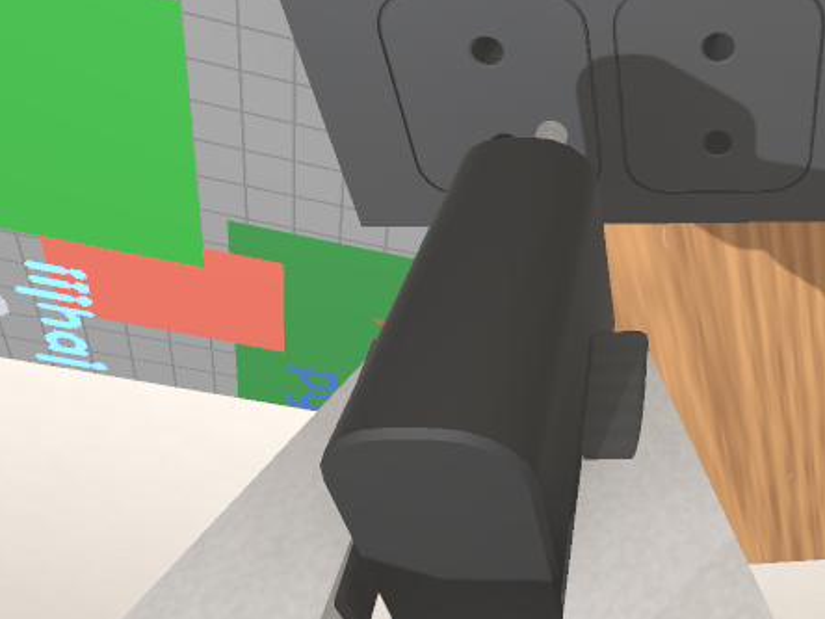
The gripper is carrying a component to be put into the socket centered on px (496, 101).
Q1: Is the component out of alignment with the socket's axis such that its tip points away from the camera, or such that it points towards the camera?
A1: away
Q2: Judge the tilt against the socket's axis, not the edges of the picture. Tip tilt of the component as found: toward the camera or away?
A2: As found, the tip is tilted 2.1° away from the camera.
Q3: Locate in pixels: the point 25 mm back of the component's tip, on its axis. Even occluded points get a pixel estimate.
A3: (528, 306)
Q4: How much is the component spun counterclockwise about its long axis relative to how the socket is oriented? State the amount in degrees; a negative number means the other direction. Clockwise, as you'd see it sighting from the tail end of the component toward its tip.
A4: 0.9
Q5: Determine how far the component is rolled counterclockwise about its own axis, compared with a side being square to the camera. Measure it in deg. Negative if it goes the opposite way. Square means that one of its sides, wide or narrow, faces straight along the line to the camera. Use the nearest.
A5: 18.8
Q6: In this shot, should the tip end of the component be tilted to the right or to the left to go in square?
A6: It should be tilted to the left.
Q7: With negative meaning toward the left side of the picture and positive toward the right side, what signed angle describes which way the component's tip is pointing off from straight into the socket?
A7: +2.4°
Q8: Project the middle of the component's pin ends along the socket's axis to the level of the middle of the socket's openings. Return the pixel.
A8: (574, 116)
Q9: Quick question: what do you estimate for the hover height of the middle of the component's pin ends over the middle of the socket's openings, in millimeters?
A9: 17.8
